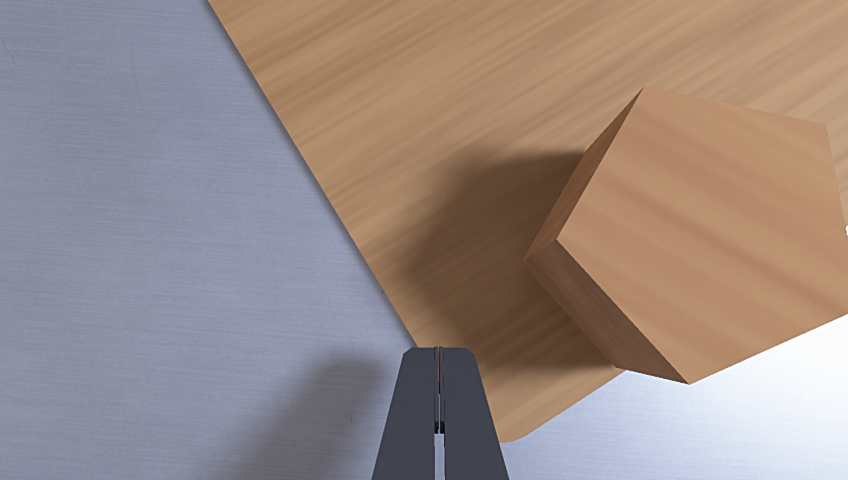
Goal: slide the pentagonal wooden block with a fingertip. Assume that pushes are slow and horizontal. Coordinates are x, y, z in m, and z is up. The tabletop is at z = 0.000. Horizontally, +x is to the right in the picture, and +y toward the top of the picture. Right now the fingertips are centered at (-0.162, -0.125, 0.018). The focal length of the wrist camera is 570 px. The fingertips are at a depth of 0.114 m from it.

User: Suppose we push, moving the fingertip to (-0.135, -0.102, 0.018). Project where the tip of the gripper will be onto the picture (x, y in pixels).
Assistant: (569, 239)

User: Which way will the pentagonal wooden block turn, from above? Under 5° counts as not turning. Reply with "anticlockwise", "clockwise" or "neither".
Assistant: clockwise
